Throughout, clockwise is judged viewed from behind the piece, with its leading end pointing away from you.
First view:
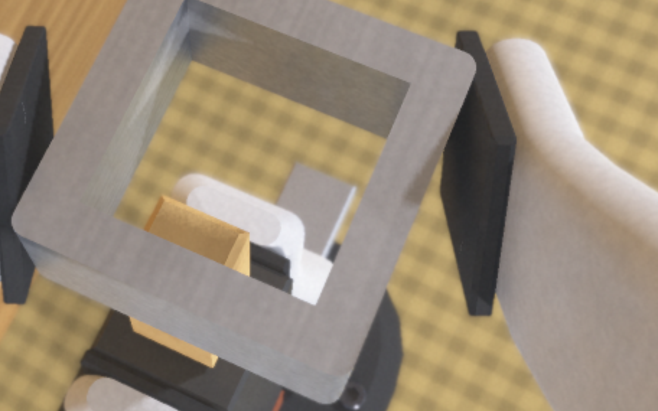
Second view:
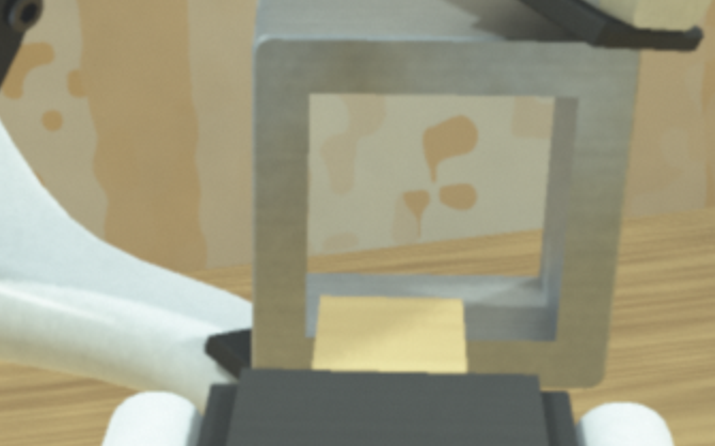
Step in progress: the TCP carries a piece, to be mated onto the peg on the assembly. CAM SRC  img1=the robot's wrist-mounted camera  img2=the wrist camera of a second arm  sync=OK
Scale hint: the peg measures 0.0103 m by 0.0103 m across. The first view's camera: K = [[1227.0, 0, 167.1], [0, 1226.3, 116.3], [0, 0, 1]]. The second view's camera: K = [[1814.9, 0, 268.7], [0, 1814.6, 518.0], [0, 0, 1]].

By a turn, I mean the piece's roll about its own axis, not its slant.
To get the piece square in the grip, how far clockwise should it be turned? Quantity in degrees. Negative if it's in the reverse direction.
-23
